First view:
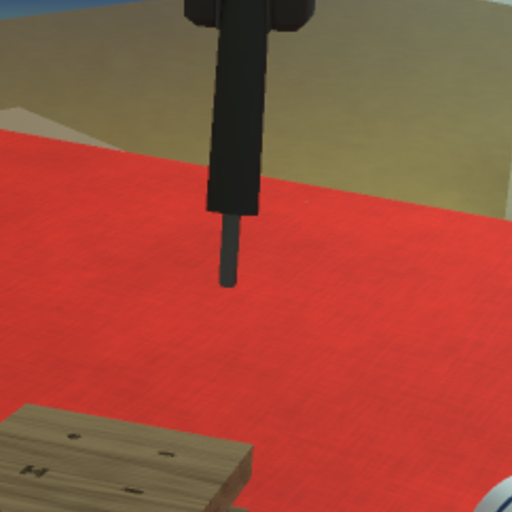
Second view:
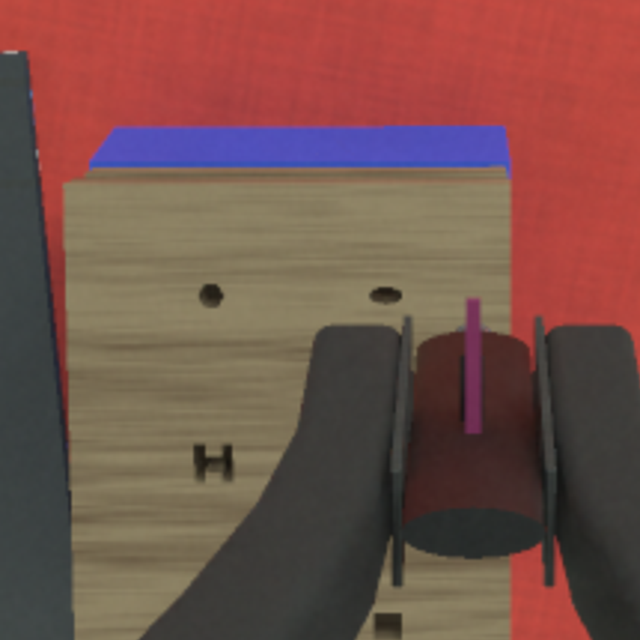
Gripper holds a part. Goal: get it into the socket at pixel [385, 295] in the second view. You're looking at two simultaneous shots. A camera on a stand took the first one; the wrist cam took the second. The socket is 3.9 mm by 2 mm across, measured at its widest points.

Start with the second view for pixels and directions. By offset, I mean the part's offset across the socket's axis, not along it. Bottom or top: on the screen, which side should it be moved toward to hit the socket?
bottom
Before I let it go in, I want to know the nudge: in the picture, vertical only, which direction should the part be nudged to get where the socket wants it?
Down
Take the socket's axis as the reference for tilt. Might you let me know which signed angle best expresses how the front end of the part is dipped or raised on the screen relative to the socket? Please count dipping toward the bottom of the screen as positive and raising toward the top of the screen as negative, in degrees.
+2°
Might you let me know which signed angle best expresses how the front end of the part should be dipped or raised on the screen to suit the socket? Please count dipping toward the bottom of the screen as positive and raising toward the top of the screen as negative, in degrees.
-2°
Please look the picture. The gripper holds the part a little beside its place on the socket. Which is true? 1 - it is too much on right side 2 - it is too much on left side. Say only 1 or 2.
1
